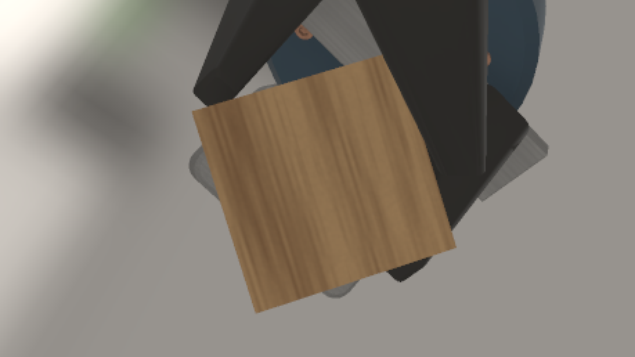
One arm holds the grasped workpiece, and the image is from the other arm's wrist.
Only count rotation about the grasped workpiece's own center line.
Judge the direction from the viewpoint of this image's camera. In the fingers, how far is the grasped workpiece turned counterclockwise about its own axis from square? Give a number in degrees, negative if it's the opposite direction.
-28.7
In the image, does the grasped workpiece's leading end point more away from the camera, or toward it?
Toward
